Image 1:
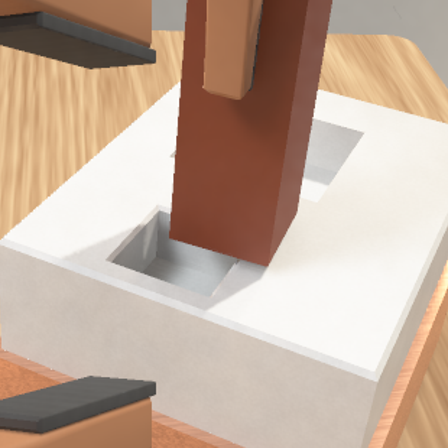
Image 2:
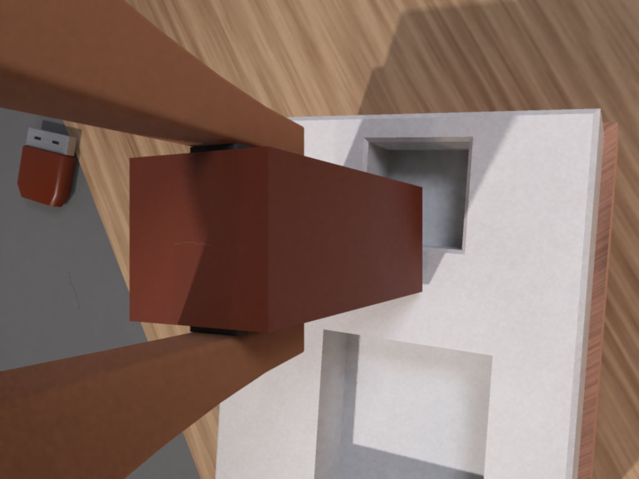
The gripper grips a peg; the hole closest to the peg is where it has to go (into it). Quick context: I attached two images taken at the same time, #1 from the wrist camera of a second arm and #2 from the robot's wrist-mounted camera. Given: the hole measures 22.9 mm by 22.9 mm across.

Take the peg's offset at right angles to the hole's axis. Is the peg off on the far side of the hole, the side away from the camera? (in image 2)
Yes
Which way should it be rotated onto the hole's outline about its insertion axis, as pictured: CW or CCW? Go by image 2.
CW
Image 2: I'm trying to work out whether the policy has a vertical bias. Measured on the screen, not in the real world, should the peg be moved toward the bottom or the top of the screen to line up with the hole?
Top
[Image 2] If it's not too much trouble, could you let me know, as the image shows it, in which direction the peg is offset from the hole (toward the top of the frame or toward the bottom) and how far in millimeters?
Toward the bottom of the frame, 10.8 mm
